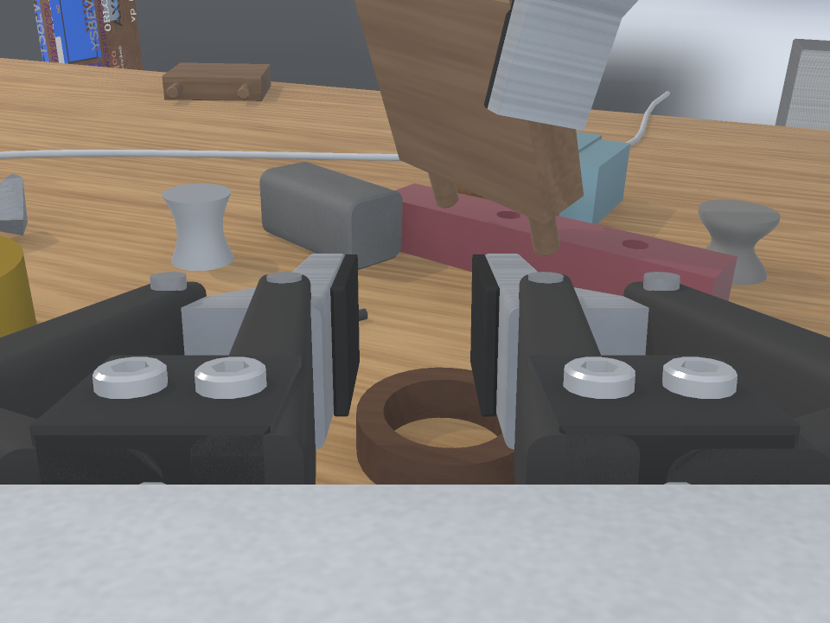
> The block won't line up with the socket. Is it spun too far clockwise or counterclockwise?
It's spun 17° too far clockwise.

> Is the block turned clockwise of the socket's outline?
Yes.

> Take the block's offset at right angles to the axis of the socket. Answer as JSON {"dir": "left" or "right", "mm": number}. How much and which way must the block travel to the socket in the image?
{"dir": "right", "mm": 20.5}

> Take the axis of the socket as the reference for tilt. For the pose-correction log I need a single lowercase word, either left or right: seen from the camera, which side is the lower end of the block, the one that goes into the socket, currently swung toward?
right

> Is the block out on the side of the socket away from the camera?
No

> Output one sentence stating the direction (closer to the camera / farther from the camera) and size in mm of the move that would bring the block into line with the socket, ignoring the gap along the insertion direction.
Move it 11.9 mm farther from the camera.

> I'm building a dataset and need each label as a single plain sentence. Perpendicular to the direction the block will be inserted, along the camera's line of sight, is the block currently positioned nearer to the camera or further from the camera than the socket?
It is positioned nearer to the camera.

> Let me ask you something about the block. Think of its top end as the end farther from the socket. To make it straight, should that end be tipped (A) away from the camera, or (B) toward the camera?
A

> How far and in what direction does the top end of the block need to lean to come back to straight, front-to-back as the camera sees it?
18° away from the camera

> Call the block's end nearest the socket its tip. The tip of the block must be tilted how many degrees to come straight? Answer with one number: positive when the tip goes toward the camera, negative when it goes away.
+18°

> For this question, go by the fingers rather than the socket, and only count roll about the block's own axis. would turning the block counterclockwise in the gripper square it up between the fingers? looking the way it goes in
no
